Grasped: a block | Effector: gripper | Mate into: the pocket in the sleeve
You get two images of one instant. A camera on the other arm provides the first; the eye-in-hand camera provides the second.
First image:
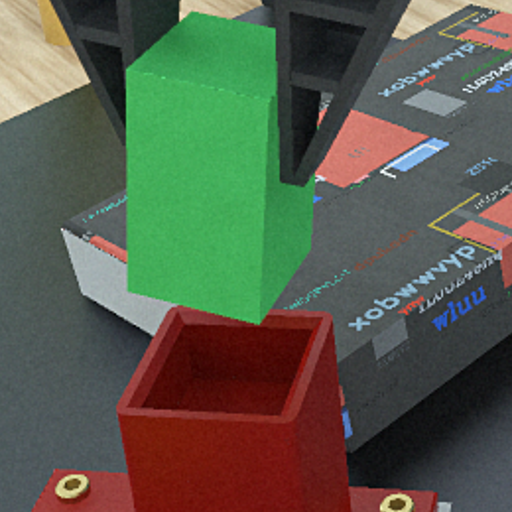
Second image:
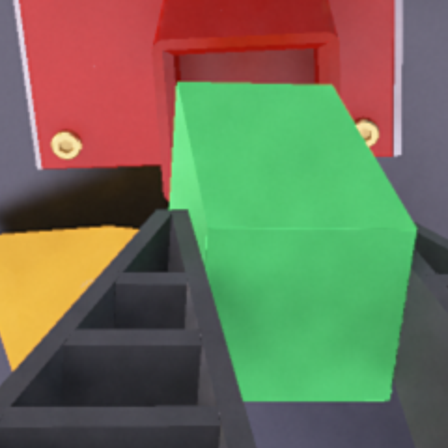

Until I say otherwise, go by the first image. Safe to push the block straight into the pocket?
No. Swing the block's back end 7.5 degrees left and 2.6 degrees to the far side, pivoting on its tip. Twist it 7.5 degrees counterclockwise, as seen from its back end. Shift the block 0.7 mm left and 2.0 mm to the near side. Then slide it straight in.
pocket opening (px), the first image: x=228, y=360
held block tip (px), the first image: x=222, y=270
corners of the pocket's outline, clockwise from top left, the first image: x=183, y=316, x=312, y=322, x=278, y=409, x=138, y=401
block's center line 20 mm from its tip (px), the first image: x=225, y=145
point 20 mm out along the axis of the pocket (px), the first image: x=212, y=240
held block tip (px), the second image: x=248, y=154
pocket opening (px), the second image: x=248, y=121
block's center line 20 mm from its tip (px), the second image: x=276, y=239
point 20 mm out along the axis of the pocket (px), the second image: x=250, y=194
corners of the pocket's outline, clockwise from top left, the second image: x=172, y=58, x=319, y=51, x=322, y=181, x=182, y=186
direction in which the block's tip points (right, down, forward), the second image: [-0.07, -0.35, 0.93]
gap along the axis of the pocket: 13.8 mm
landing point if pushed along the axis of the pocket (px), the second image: x=247, y=107
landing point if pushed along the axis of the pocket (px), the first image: x=233, y=351
